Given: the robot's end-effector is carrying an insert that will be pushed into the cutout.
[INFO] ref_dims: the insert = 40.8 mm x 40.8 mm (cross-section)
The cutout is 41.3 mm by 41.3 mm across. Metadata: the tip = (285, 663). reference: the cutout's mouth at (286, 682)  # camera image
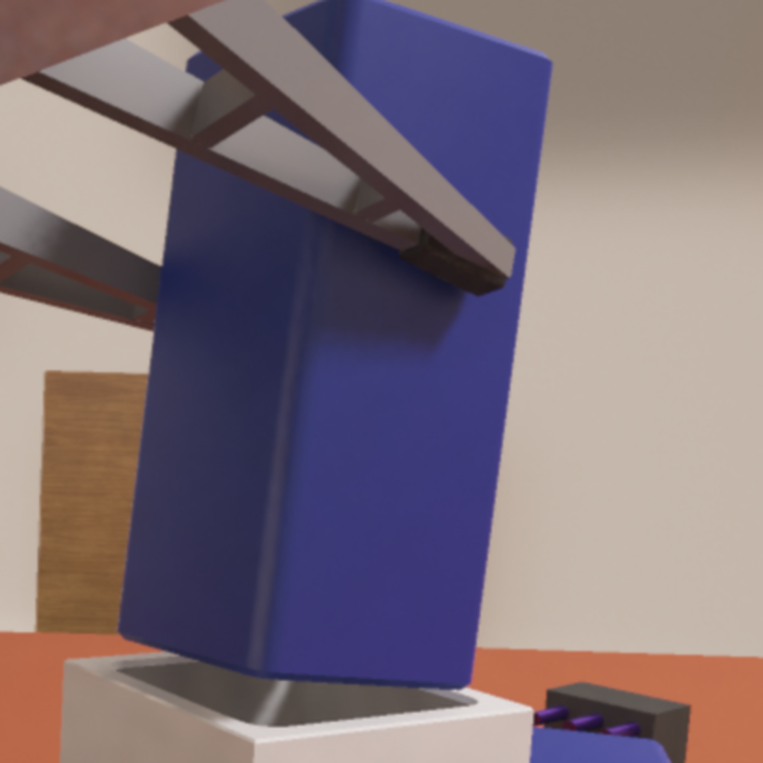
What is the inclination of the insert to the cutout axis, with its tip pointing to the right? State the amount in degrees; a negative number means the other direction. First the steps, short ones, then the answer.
Tip at (285, 663)
50 mm back along its center line: (326, 342)
If it were straight, that would be at (305, 339)
The difference has a component of 21.2 px to the right
At about 6.75 px/mm, that's 21.2 / 6.75 = 3.1 mm
Its upper end leans asin(3.1 / 50) = 4° that way, so its tip points to the left
=> -4
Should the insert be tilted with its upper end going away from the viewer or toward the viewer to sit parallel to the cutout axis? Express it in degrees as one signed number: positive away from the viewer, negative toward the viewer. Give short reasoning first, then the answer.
If it were straight, the insert would be seen about 78° from end-on
It's seen about 84° from end-on
Its upper end leans 84 - 78 = 6° away from the viewer, so its tip points toward the viewer
=> -6
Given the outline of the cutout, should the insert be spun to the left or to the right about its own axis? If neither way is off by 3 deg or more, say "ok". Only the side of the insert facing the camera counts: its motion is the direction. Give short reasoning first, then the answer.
Across its tip, its midline runs from (182, 656) to (381, 669)
Matched to the cutout, that would run from (184, 657) to (379, 669)
So it's rolled about 2° to the left
=> ok
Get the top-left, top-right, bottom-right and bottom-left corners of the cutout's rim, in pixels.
(104, 663), (305, 647), (483, 702), (261, 727)
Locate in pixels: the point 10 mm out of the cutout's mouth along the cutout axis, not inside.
(289, 619)
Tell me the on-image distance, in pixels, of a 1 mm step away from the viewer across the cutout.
1.4
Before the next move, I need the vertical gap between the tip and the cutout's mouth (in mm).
3.3 mm
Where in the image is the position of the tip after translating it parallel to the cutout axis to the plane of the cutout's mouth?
(284, 684)
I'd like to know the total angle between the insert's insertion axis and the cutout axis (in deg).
7 deg
